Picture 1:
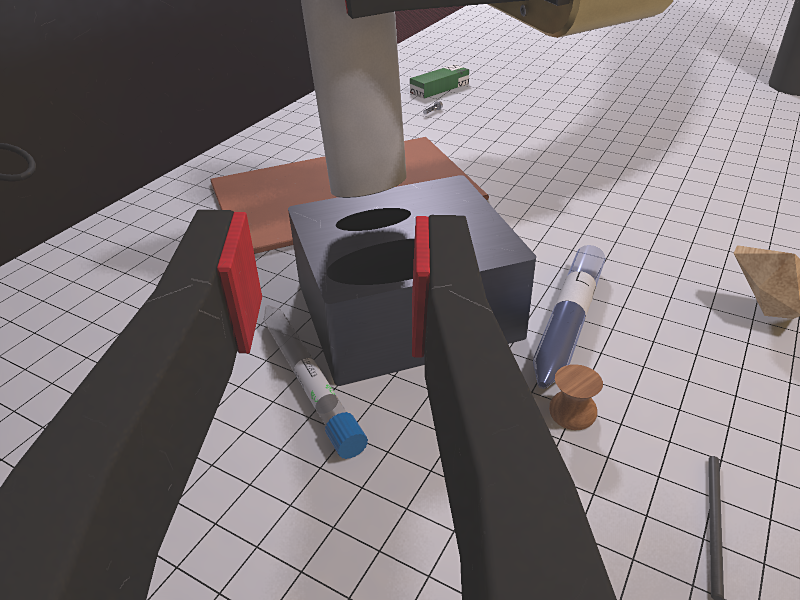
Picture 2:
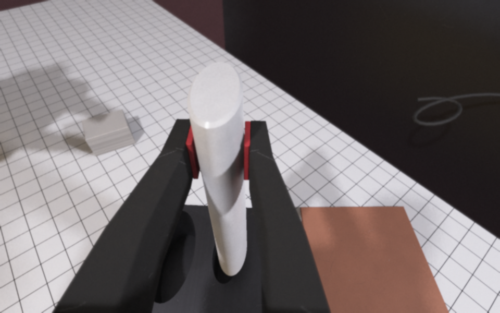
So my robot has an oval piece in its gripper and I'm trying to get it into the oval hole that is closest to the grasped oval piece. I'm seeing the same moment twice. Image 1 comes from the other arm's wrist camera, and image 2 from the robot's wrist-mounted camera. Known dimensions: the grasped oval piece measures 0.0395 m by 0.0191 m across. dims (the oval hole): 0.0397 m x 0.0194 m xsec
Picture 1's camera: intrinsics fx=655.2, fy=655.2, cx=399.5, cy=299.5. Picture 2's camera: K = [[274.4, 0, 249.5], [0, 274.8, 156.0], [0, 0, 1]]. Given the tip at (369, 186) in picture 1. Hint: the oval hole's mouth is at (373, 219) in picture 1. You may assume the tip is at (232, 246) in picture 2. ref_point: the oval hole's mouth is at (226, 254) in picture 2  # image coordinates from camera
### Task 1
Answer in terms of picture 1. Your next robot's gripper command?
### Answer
Tilt the oval piece's top 2 degrees right, pivoting on its tip. Shift the oval piece 1.2 mm right and 5.2 mm towards the camera. Then guide it straight in.

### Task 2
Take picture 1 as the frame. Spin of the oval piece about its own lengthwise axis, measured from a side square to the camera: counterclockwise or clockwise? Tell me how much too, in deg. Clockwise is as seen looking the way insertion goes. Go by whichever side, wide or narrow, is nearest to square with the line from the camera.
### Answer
15 degrees counterclockwise
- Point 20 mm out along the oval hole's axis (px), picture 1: (371, 183)
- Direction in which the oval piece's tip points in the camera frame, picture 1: [0.07, 0.77, 0.64]
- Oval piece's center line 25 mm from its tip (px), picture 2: (230, 228)
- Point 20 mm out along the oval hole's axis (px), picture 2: (224, 243)
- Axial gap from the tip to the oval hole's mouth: 16.0 mm
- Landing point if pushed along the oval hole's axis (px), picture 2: (233, 255)
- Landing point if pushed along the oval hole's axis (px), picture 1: (371, 214)
